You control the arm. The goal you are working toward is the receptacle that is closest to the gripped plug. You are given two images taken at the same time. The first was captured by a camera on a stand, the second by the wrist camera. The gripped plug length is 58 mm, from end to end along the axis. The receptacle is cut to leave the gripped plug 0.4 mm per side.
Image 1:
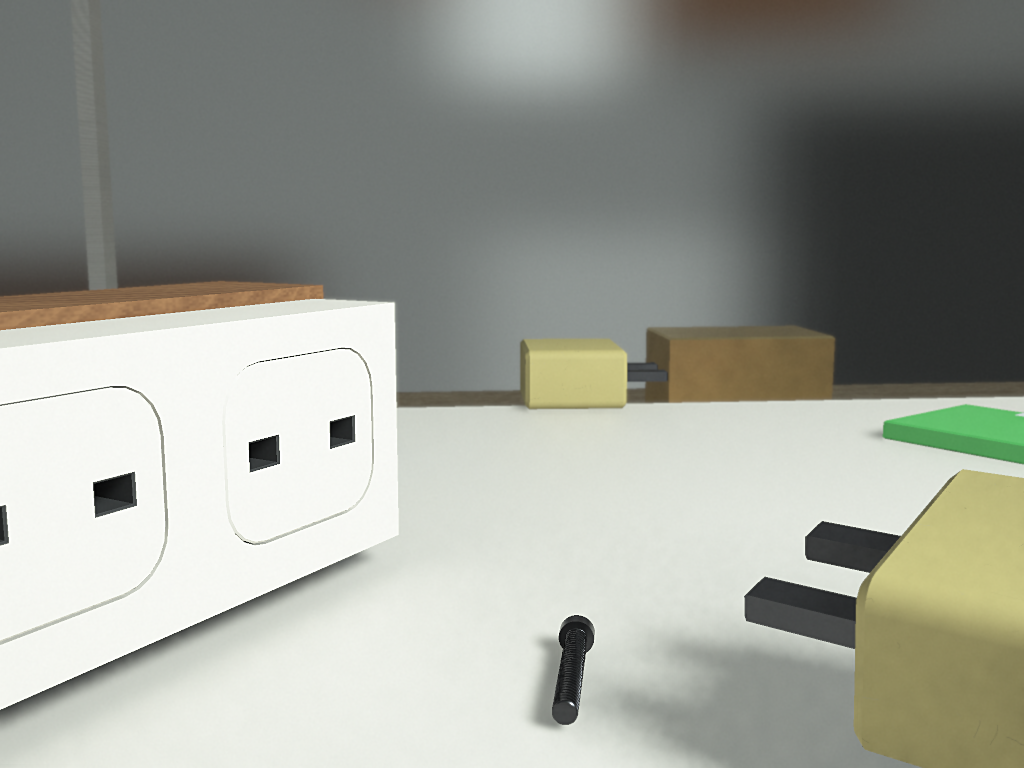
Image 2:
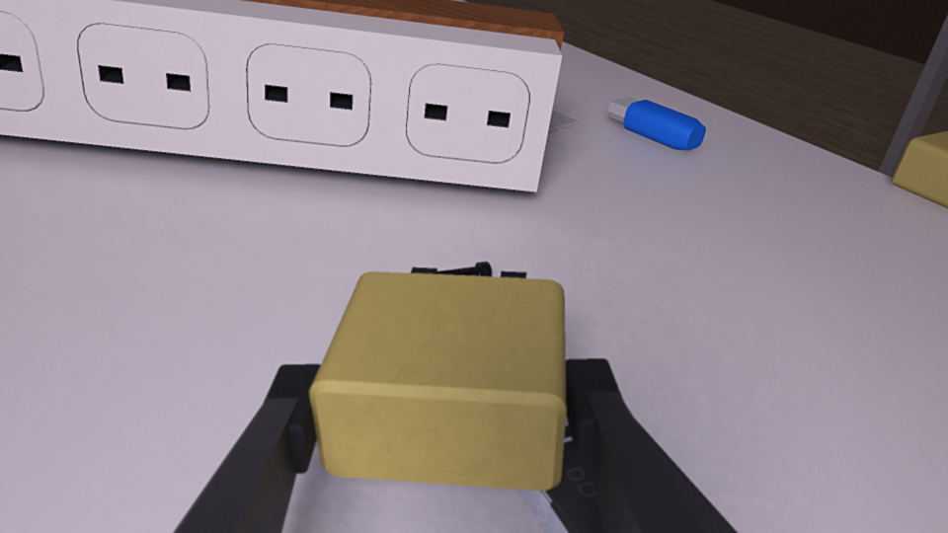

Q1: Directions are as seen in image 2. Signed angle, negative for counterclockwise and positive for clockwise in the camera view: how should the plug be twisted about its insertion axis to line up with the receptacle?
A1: 8°
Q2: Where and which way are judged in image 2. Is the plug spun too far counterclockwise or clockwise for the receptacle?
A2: Counterclockwise
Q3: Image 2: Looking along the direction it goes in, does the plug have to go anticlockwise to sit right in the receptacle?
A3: No
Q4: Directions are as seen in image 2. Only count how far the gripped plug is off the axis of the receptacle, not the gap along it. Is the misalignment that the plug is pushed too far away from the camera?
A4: Yes
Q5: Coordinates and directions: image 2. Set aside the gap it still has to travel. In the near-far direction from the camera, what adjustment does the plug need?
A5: Move it nearer the camera.
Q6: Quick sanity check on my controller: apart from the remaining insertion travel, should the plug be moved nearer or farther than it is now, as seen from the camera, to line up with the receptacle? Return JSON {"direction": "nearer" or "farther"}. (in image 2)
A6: {"direction": "nearer"}
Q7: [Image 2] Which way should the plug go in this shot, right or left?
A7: It should go right.
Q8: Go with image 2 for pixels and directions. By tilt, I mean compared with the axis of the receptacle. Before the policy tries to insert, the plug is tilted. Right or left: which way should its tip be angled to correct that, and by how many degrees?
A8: Left, 7 degrees
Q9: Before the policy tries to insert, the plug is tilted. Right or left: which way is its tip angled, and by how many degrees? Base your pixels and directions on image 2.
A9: Right, 7 degrees
